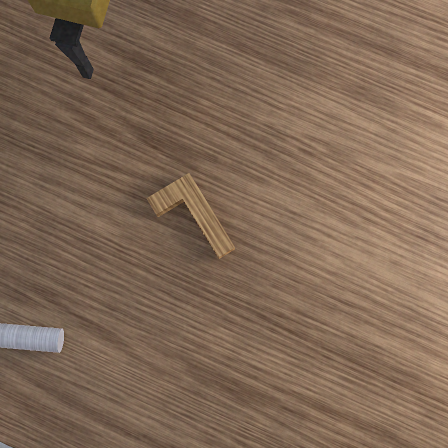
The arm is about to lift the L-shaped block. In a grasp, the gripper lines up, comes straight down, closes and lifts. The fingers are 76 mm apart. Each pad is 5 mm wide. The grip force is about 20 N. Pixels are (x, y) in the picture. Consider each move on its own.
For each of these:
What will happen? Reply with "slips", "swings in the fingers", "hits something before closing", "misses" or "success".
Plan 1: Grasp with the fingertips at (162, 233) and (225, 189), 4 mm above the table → success
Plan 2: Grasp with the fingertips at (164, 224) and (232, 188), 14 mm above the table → success
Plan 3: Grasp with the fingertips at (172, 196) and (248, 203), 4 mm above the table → hits something before closing
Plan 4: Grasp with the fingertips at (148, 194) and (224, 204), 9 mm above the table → slips
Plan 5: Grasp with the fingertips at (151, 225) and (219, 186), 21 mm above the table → misses
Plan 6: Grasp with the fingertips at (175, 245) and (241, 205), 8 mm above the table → success
